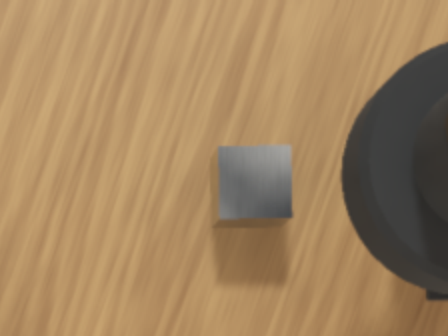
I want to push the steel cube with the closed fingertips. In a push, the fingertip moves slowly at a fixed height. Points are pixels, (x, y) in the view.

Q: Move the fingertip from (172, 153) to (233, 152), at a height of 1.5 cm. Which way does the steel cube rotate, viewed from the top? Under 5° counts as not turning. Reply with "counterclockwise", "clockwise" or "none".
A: clockwise
